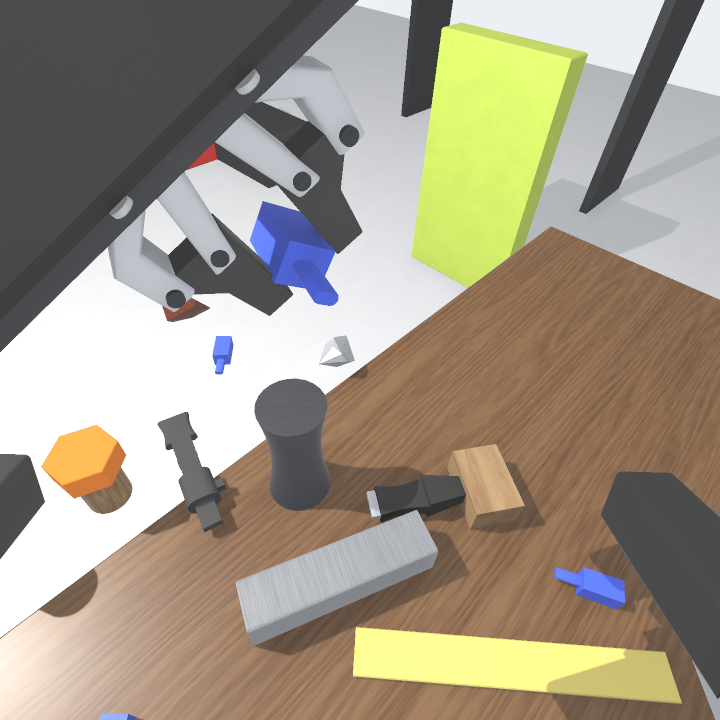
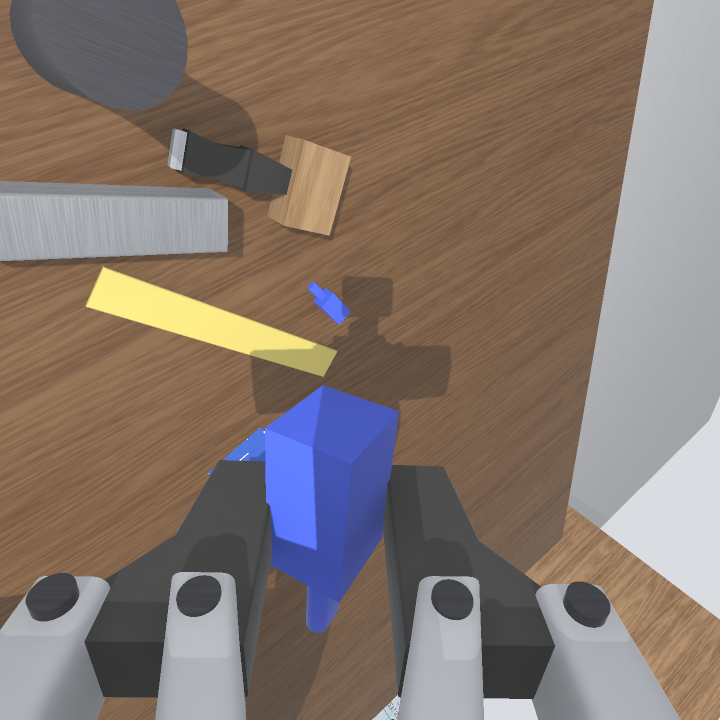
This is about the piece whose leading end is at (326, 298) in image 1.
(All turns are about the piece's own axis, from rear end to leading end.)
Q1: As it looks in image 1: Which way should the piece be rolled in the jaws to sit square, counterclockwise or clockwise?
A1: Clockwise

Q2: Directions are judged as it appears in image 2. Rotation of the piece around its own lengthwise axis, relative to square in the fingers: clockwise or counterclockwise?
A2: Clockwise

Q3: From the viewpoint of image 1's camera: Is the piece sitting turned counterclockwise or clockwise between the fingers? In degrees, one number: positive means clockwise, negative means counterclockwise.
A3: -30

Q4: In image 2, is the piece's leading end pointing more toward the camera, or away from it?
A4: Away
